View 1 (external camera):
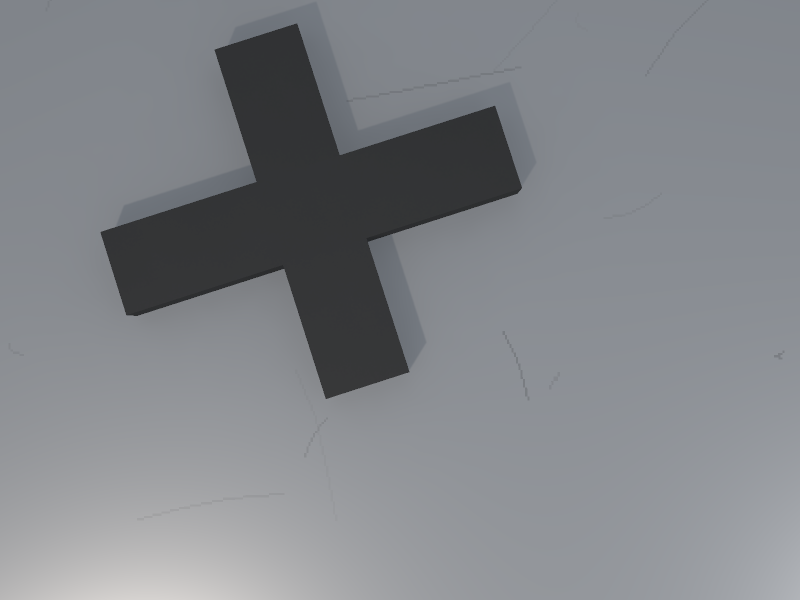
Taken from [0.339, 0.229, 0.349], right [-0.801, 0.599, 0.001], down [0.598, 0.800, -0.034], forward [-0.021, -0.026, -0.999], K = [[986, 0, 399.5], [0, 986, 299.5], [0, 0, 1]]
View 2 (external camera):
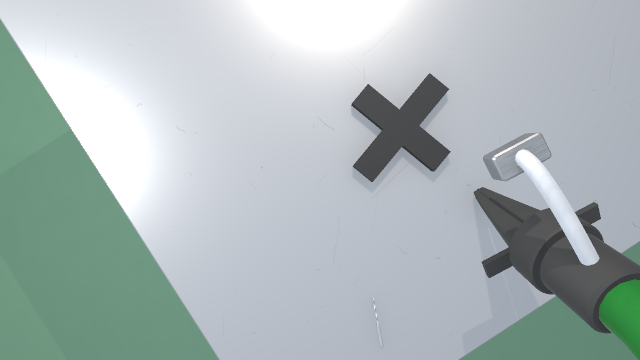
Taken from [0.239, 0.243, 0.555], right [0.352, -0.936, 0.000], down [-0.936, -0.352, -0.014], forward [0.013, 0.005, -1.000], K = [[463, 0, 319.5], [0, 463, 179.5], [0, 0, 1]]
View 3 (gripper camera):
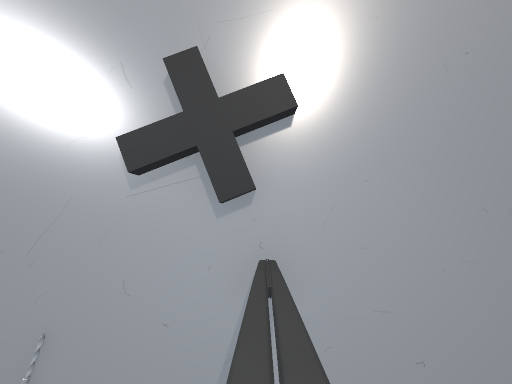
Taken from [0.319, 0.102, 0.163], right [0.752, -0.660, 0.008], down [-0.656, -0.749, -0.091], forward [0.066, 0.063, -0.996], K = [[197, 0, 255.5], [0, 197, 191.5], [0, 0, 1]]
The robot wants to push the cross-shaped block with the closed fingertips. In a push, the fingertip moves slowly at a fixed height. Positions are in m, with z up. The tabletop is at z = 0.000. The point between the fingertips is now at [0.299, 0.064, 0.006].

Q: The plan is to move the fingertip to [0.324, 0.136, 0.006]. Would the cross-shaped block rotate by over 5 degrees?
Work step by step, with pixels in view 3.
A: The push goes from [267, 264] to [231, 174].
In view 3, it goes mostly up.
The center of mass is at [209, 125].
The push's line passes through the center of mass.
Pushing up, through the center of mass, slides it with almost no turn.
Answer: No
